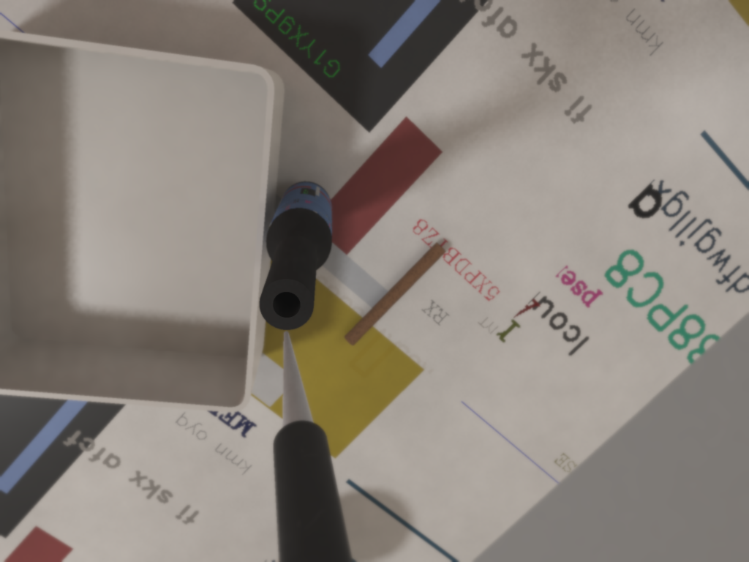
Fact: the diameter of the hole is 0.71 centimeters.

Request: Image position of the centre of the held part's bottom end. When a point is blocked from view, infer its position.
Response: (286, 333)

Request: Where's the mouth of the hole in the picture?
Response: (286, 304)

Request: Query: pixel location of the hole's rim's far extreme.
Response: (284, 317)

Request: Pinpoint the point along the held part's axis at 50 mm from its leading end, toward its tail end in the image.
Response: (301, 448)

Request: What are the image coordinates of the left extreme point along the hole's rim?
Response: (273, 302)

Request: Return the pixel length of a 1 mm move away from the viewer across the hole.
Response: 3.6

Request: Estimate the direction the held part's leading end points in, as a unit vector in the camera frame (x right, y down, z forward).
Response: [-0.18, -0.30, 0.94]

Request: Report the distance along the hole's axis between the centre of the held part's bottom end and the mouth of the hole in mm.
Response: 12.6 mm

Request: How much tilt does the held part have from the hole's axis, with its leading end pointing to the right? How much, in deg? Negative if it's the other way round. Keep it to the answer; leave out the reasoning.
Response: -7

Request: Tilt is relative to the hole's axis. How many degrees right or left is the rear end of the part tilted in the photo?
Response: 7° right.

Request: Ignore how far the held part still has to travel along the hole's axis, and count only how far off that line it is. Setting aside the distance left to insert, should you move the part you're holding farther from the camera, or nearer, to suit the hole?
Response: Nearer
